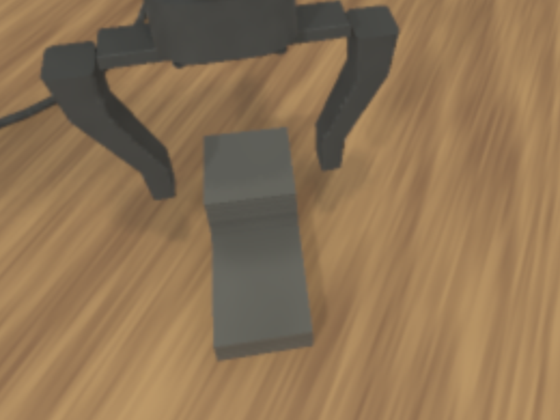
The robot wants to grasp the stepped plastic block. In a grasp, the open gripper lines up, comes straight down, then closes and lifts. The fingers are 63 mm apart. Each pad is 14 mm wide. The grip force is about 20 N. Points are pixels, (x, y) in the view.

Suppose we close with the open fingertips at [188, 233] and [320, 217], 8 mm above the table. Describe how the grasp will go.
It's held firmly, and lifts cleanly.
